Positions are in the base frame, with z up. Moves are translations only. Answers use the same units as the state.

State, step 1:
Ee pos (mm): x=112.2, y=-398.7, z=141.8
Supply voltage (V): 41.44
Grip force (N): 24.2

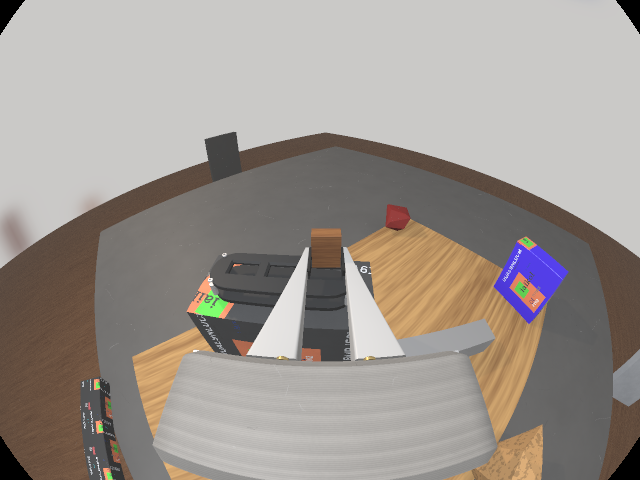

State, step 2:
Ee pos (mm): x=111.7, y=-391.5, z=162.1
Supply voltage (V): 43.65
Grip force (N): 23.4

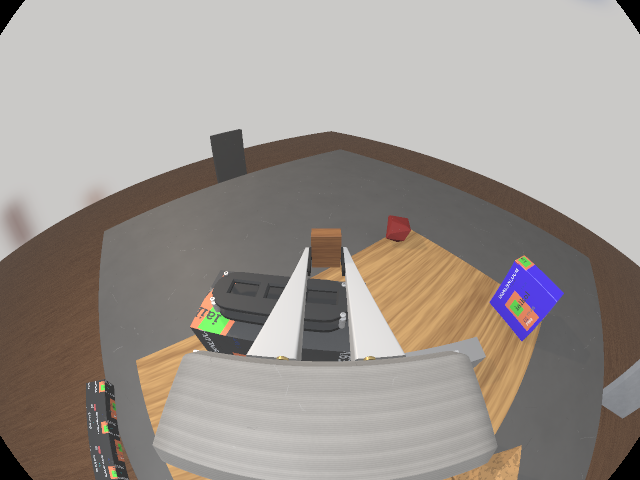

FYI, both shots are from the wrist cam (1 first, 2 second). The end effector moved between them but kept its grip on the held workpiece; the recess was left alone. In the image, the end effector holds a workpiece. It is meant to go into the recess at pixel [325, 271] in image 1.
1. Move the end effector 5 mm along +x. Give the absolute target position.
x=116.7, y=-391.5, z=162.1
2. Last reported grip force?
23.4 N
